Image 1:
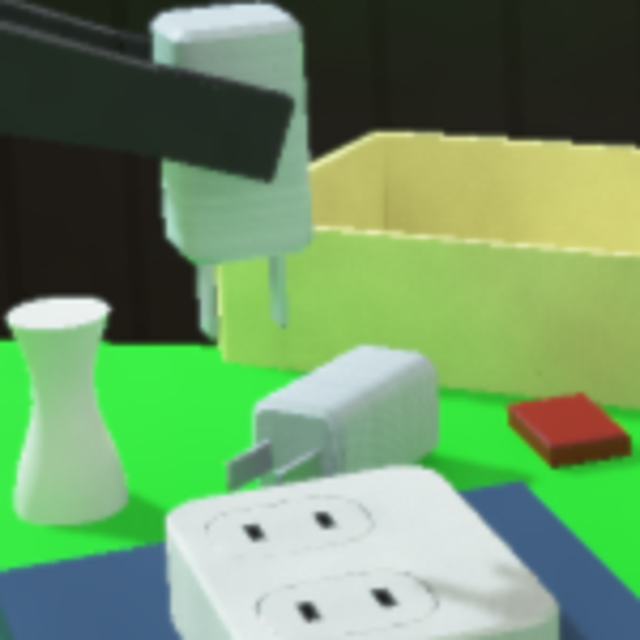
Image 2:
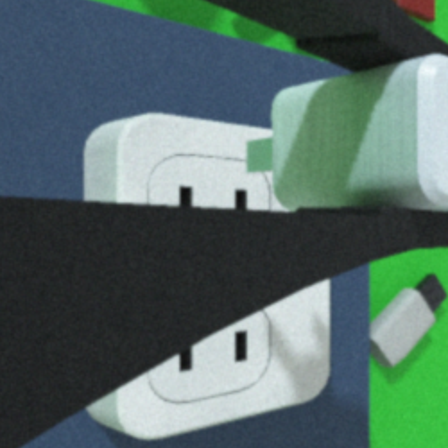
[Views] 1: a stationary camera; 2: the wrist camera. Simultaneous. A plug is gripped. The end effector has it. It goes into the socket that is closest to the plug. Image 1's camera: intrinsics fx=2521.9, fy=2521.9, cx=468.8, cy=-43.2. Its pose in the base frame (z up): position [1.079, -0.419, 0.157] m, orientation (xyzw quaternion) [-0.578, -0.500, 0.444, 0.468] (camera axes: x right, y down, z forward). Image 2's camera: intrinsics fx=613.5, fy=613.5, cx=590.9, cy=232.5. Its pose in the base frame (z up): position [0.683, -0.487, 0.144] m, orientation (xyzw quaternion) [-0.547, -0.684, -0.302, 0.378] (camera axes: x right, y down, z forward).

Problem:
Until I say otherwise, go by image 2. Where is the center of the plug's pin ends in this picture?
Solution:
(279, 160)
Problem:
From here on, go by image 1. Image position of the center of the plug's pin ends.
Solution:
(245, 328)
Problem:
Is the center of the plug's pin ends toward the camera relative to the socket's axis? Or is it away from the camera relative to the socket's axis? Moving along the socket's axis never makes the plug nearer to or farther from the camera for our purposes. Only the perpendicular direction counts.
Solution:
away
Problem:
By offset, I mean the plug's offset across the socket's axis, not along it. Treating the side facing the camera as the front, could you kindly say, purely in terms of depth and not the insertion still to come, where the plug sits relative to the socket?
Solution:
Behind it
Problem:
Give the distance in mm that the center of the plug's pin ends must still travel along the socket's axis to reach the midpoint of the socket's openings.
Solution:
34 mm
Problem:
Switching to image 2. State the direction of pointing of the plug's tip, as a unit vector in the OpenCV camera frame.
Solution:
[-0.85, 0.01, 0.53]
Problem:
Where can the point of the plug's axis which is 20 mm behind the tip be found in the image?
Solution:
(339, 153)
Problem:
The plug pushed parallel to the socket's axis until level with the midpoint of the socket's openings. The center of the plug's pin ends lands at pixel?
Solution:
(196, 169)
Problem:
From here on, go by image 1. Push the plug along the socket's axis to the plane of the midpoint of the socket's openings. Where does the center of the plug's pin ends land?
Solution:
(256, 514)
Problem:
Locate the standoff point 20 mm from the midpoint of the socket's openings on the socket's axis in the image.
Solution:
(283, 417)
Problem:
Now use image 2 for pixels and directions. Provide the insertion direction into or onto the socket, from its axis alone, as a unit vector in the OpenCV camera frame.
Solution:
[-0.85, 0.00, 0.53]
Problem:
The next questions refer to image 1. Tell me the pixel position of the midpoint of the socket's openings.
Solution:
(290, 526)
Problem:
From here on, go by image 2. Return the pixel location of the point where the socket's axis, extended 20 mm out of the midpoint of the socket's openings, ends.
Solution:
(260, 201)
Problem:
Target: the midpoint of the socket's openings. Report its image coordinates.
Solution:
(214, 203)
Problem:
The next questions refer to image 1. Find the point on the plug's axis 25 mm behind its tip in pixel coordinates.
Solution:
(236, 190)
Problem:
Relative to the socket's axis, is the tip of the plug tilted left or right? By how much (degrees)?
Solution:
0.1° right
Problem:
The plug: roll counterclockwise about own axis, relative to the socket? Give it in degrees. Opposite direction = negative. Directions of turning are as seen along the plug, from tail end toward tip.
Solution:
0.0
